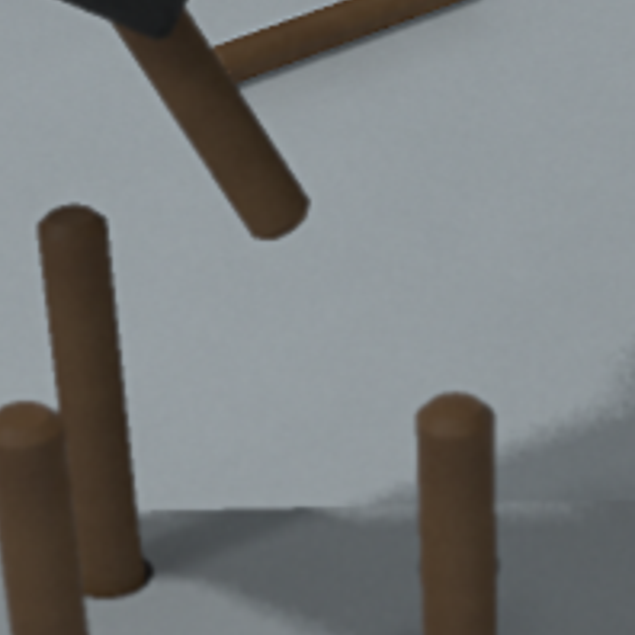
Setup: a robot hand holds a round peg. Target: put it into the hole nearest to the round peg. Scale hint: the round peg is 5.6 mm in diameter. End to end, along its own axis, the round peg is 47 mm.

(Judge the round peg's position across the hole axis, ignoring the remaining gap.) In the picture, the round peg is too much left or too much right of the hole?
Too much left

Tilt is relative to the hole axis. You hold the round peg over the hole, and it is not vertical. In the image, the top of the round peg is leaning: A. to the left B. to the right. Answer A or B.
A

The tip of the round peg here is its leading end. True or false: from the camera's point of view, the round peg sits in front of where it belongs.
False

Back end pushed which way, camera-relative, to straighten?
Toward the camera.

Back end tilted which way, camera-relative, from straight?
Away from the camera.

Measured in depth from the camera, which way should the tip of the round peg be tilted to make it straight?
Away from the camera
